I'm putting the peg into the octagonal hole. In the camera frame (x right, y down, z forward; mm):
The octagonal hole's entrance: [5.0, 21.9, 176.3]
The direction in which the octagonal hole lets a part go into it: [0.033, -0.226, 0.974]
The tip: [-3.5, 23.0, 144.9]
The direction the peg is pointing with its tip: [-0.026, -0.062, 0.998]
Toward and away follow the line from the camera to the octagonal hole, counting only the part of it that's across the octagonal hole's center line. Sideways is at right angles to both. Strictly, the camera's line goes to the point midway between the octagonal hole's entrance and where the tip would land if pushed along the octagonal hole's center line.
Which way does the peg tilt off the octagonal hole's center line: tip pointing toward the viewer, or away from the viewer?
Away
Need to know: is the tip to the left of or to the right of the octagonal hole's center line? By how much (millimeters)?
Left, 8 mm
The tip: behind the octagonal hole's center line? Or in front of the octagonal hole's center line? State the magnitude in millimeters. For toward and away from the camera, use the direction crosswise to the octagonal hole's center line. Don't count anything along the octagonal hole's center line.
In front, 5 mm
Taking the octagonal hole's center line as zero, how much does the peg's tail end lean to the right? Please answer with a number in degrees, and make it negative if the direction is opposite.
3
